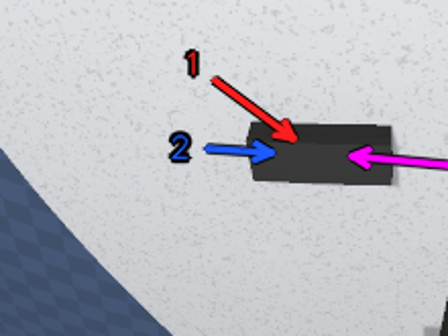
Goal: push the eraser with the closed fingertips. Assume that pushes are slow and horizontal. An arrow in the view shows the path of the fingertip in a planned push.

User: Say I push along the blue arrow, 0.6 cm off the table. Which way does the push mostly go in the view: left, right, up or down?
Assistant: right

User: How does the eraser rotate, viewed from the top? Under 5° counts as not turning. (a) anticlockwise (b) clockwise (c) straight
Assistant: c
